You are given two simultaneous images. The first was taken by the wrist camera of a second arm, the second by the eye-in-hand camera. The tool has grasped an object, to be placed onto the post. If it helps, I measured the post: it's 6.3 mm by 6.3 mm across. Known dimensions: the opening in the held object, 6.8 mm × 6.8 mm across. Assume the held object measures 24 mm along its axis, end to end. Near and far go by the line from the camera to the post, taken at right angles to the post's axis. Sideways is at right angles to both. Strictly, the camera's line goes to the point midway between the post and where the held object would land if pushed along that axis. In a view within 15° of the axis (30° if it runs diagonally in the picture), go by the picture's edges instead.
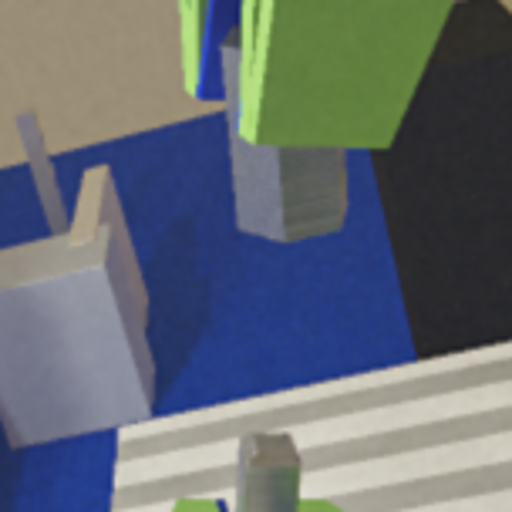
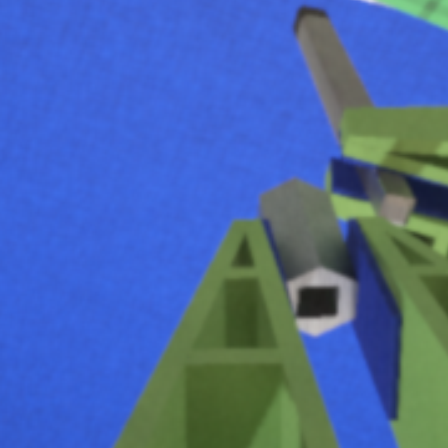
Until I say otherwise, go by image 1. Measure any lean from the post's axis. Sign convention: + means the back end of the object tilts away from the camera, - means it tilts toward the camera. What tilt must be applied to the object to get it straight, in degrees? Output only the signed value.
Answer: +6
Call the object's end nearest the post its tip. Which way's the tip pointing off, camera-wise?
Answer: Away from the camera.
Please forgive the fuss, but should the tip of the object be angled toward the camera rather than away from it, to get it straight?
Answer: Yes
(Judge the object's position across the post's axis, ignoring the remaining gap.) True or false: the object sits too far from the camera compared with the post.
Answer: True
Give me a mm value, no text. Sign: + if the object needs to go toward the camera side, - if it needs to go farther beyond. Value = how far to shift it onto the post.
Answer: 25.9
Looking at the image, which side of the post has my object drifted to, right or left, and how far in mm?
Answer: Right, 0.9 mm
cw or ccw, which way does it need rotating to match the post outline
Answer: cw
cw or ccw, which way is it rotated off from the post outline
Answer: ccw
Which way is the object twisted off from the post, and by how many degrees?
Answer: Counterclockwise, 12°
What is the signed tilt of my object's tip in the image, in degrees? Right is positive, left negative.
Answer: 7°
